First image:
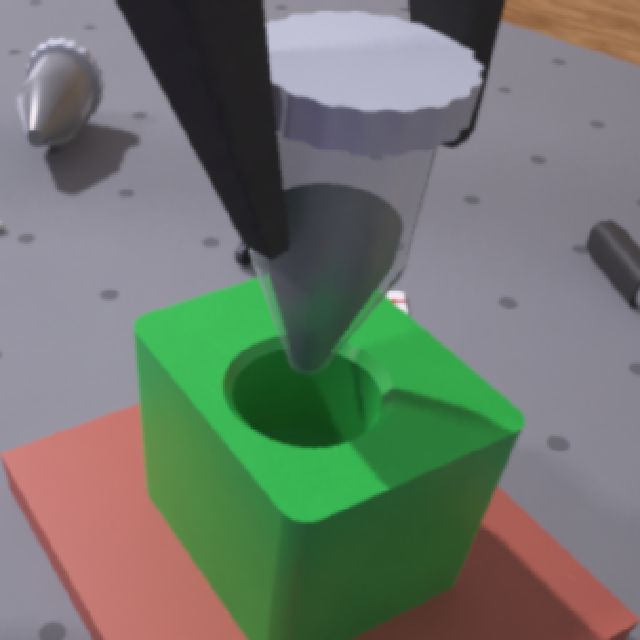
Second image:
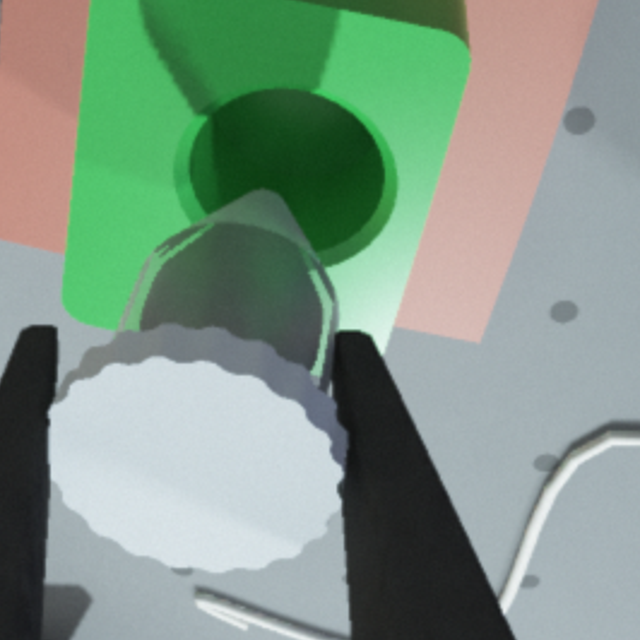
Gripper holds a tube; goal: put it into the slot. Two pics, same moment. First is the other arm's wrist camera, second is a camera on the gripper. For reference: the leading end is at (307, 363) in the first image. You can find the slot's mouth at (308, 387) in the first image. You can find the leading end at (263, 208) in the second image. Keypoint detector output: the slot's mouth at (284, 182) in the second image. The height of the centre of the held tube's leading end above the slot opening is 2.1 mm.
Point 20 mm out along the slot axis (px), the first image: (320, 298)
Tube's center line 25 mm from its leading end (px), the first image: (328, 248)
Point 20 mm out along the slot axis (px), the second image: (268, 264)
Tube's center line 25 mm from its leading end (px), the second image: (235, 311)
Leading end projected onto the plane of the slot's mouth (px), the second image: (265, 201)
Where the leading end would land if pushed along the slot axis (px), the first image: (306, 372)
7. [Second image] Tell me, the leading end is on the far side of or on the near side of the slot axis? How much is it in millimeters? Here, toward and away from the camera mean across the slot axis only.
4.0 mm to the far side
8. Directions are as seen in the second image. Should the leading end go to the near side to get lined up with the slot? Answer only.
Yes
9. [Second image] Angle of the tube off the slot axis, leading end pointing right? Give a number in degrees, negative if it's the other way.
1
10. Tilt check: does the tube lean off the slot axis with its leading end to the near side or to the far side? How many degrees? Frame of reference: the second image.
2° to the far side
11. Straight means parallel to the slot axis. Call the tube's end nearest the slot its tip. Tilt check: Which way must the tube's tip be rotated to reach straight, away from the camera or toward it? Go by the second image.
The tip must be rotated 2° toward the camera.
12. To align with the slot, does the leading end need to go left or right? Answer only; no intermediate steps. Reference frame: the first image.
Right
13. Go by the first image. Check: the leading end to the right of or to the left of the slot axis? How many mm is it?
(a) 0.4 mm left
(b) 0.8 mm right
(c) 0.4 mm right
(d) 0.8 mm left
d
